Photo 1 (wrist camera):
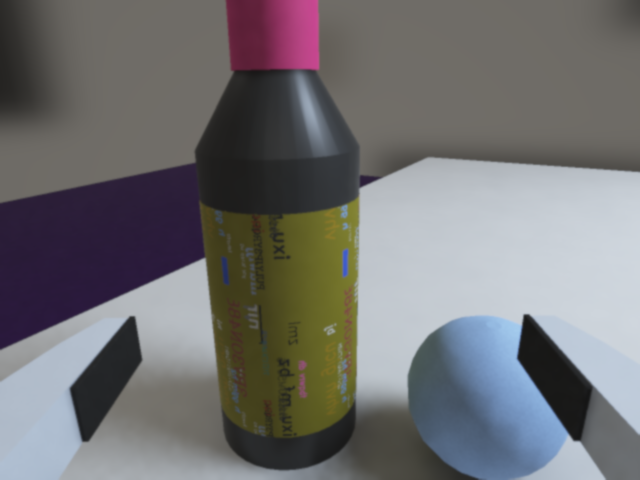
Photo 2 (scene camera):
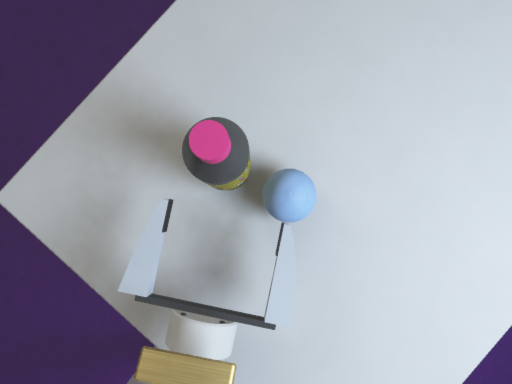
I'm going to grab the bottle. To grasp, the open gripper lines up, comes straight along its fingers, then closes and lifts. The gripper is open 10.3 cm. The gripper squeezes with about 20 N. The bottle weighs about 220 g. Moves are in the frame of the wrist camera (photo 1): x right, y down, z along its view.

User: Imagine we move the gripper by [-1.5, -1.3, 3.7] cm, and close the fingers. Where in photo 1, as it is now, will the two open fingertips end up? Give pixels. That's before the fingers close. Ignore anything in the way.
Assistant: [138, 278] and [429, 276]

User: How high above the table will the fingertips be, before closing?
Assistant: 6.8 cm

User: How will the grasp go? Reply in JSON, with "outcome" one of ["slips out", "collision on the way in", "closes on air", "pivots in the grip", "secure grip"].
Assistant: {"outcome": "secure grip"}

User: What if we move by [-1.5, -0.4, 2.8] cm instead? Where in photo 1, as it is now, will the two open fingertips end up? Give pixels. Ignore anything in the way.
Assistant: [128, 307] and [437, 305]

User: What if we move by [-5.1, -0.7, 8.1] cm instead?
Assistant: [97, 284] and [325, 283]

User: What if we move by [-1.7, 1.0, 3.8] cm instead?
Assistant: [133, 343] and [423, 341]

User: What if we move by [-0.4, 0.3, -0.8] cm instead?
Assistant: [112, 355] and [518, 353]

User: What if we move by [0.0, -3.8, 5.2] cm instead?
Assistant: [193, 210] and [459, 207]

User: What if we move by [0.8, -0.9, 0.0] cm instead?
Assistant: [168, 305] and [548, 303]

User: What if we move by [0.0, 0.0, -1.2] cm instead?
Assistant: [119, 348] and [541, 347]
